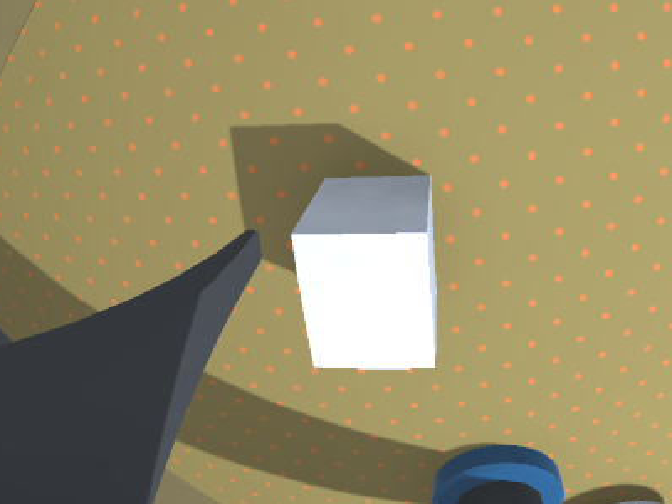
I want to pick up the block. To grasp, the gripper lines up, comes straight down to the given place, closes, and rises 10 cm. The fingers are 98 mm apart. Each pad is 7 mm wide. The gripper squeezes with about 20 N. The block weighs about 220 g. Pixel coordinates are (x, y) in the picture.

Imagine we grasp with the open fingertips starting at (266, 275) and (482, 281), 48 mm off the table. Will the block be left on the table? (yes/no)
no
